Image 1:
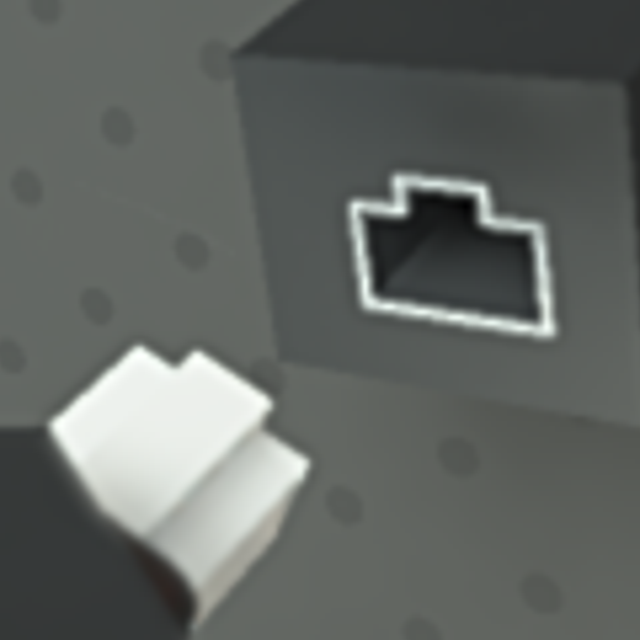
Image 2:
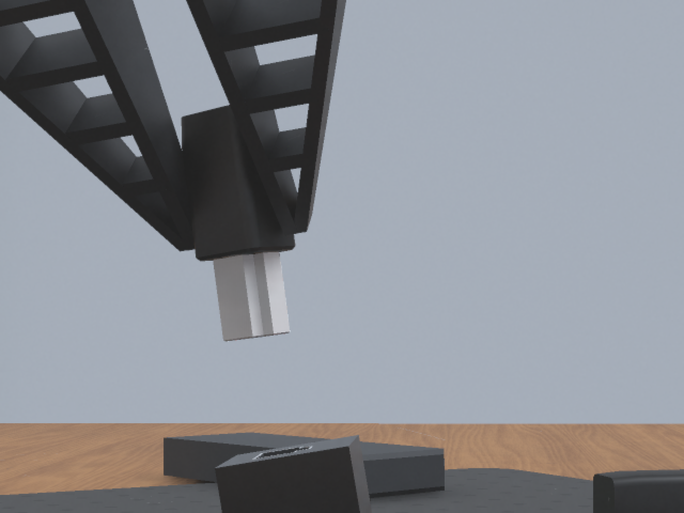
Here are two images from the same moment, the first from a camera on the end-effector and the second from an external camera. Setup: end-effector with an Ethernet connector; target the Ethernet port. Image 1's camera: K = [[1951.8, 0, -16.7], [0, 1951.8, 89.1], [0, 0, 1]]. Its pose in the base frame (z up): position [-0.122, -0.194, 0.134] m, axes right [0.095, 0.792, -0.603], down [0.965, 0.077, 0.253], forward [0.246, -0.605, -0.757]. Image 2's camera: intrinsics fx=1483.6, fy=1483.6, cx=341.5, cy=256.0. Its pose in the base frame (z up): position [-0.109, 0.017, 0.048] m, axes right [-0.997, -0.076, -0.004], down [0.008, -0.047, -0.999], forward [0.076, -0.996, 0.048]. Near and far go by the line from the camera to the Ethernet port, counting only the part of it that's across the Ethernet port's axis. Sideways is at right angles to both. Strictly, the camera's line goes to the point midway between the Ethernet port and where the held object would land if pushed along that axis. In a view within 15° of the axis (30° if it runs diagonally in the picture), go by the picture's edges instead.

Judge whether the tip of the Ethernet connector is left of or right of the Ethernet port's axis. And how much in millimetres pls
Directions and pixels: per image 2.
Left, 0.3 mm
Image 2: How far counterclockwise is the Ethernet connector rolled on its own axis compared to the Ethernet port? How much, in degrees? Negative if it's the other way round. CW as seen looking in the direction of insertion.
-28
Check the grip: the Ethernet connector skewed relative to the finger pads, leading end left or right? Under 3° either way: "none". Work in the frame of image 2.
none
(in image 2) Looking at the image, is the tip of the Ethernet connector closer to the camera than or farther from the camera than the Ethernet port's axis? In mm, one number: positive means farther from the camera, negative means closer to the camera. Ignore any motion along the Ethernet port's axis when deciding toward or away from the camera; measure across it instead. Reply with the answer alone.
5.9
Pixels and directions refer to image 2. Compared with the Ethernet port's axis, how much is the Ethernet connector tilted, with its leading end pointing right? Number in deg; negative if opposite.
-2
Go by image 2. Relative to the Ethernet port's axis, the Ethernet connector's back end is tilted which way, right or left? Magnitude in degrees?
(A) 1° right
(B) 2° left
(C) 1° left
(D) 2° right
D
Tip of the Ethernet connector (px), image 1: [207, 441]
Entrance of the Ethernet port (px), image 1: [449, 267]
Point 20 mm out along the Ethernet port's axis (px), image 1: [301, 436]
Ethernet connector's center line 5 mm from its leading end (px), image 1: [162, 486]
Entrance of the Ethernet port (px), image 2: [278, 452]
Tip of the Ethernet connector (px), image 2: [257, 337]
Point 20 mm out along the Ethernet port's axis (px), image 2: [259, 340]
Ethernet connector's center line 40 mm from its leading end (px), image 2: [228, 119]
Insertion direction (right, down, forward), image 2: [0.17, 0.98, -0.06]
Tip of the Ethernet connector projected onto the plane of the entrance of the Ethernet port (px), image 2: [276, 451]
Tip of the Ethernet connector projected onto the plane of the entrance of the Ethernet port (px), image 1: [367, 269]
